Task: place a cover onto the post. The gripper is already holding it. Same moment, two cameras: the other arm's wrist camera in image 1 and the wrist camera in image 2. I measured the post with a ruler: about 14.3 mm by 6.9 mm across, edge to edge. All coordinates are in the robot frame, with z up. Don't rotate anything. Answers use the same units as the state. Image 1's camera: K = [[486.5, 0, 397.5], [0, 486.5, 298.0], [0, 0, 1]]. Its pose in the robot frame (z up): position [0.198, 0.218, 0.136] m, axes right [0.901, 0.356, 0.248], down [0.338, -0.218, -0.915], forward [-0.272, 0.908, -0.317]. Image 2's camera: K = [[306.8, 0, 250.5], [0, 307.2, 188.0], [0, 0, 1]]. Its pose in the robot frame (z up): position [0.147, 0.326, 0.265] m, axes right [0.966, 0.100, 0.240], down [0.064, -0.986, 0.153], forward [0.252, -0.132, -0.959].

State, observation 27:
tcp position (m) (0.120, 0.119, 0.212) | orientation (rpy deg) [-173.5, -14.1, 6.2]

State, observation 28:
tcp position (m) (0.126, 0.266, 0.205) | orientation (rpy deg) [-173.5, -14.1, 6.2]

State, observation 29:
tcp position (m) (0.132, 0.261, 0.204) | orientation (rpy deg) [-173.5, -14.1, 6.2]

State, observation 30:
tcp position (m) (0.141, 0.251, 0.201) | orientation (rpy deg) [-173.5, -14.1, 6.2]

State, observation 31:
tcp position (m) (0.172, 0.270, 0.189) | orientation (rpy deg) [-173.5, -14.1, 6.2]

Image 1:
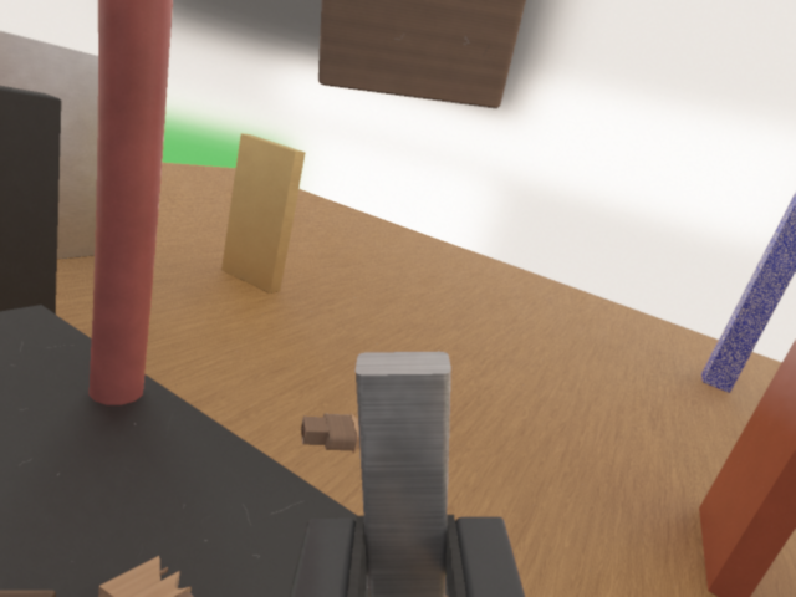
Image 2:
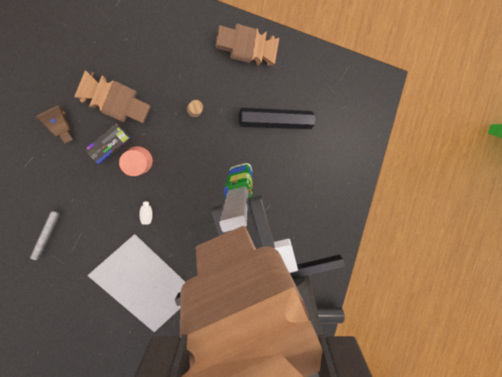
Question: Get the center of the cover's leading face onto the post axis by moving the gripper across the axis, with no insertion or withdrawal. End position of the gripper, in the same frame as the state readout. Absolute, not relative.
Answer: (0.173, 0.265, 0.189)
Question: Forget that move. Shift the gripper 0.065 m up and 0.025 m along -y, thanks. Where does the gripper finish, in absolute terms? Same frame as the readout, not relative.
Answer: (0.172, 0.245, 0.254)
